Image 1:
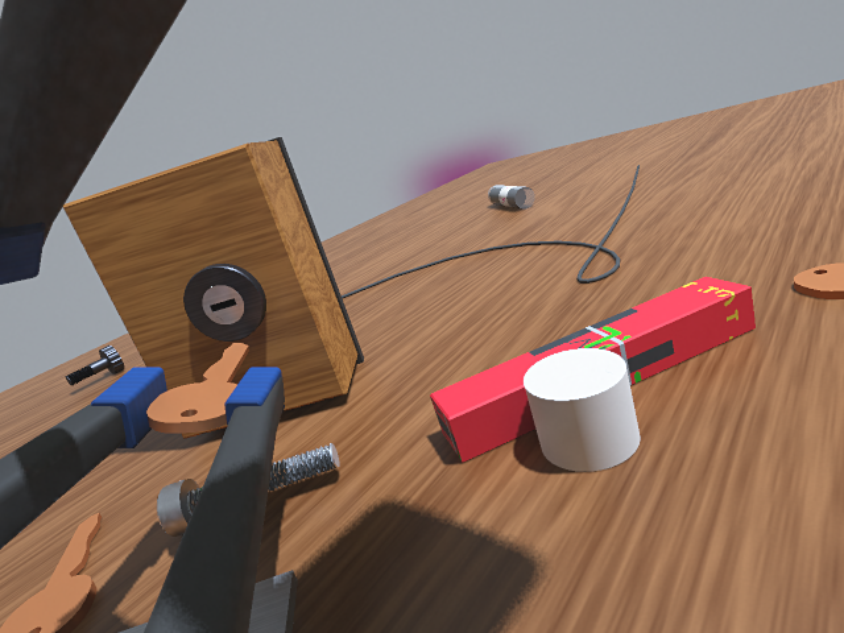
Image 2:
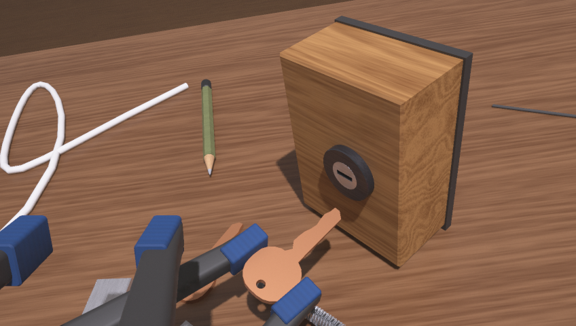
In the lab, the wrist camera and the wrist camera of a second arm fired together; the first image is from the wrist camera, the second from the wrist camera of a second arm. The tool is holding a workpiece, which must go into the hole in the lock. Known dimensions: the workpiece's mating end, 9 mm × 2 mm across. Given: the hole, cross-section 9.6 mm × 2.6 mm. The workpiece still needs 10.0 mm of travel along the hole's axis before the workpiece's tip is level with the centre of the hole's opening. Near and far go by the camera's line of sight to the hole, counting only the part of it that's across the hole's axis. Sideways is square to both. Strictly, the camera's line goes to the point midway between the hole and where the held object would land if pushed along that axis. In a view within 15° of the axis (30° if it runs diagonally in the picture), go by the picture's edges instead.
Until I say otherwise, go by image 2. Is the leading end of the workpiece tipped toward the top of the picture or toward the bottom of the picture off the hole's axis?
Up
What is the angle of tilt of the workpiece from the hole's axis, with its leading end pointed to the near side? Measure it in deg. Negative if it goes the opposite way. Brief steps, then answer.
If it were straight, the workpiece would be seen about 62° from end-on
It's seen about 59° from end-on
Its rear end leans 62 - 59 = 3° to the near side, so its leading end points to the far side
Answer: -3
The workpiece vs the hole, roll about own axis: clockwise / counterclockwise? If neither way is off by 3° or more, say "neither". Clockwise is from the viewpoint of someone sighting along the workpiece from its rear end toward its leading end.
Clockwise
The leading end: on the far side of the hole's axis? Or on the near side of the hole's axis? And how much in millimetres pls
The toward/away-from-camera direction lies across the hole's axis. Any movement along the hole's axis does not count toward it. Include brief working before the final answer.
Image 2: leading end at (337, 210), hole at (344, 175)
Image 1: leading end at (237, 345), hole at (223, 305)
Let g be the gap along the axis, d the offset away from image 2's camera, and s the offset downward in image 2
s ≈ 10.5 mm
In image 2 it looks 12.8 mm out along the axis: 0.86 g + 0.51 d - 0.01 s = 12.8
In image 1 it looks 13.3 mm across the axis (down is positive): 0.5 d + 0.86 s = 13.3
Solving: g = 9.9 mm, d = 8.5 mm
Answer: Far side, 8.5 mm
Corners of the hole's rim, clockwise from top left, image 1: (209, 305), (234, 298), (237, 304), (212, 312)
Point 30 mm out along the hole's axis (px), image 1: (188, 336)
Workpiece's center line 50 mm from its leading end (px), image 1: (191, 415)
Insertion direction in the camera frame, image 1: [0.00, -0.32, 0.95]
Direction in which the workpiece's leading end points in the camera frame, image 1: [-0.10, -0.29, 0.95]
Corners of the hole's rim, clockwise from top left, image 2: (336, 169), (352, 178), (352, 182), (337, 173)
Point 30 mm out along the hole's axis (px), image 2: (297, 211)
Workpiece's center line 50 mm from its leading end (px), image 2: (263, 282)
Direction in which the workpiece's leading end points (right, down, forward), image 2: [0.66, -0.55, 0.51]
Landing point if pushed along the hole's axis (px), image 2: (351, 198)
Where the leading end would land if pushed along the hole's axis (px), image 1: (246, 334)
